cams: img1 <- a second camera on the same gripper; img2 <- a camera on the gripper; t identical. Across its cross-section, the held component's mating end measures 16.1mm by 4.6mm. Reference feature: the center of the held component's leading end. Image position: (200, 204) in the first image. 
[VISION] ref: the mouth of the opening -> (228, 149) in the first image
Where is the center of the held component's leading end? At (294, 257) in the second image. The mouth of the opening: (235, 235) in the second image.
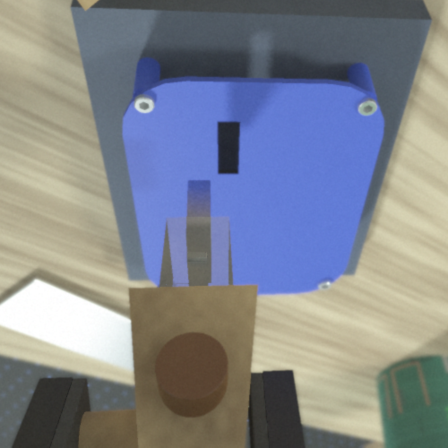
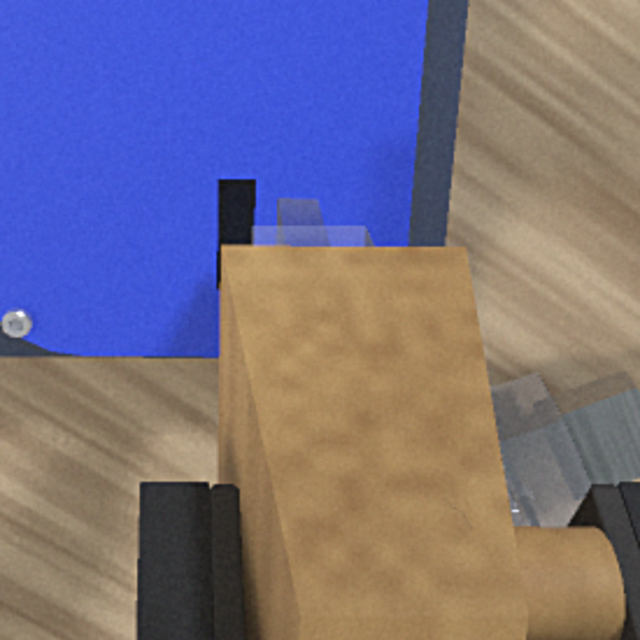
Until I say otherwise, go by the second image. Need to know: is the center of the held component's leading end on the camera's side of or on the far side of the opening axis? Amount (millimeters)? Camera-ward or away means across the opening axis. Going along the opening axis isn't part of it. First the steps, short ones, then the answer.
The second image: leading end at (294, 257), opening at (235, 235)
The first image: leading end at (200, 204), opening at (228, 149)
Let g be the gap along the axis, d the offset away from the second image's camera, and s the offset to the right in the second image
s ≈ 6.8 mm
In the second image it looks 3.1 mm out along the axis: 0.46 g + 0.89 d - 0.05 s = 3.1
In the first image it looks 11.8 mm out along the axis: 0.69 g - 0.72 d + 0.09 s = 11.8
Solving: g = 13.2 mm, d = -2.9 mm
Final answer: 2.9 mm to the camera's side
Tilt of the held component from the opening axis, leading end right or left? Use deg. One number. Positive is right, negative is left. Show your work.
Leading end at (294, 257)
50 mm back along its center line: (362, 597)
If it were straight, that would be at (362, 597)
The difference has a component of 0.0 px left
At about 14.08 px/mm, that's 0.0 / 14.08 = 0.0 mm
Its back end leans asin(0.0 / 50) = 0° that way
Final answer: 0
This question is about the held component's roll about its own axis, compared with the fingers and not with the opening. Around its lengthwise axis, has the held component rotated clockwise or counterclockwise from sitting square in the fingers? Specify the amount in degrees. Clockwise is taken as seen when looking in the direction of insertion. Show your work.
Across its leading end, its midline runs from (275, 256) to (312, 257)
Square in the fingers, that would run from (275, 256) to (312, 257)
So it's rolled about 0°
Final answer: 0°
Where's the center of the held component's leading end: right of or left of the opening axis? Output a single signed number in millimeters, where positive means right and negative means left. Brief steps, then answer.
Leading end at (294, 257), opening at (235, 235)
Gap along the axis ≈ 13.1 mm
Pushed straight in, it lands at (284, 208)
Its miss has a component of 51.8 px right
Scale that way ≈ 7.6 px/mm
Offset = 51.8 / 7.6 = 6.8 mm
Final answer: 6.8
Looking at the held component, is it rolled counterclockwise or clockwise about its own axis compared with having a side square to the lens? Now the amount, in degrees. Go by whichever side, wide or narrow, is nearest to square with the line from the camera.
12° clockwise
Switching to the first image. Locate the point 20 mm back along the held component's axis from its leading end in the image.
(199, 282)
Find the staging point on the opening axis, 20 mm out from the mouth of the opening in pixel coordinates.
(230, 216)
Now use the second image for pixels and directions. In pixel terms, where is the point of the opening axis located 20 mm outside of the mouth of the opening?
(243, 317)
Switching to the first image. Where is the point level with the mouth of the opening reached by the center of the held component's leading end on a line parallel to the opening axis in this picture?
(201, 161)
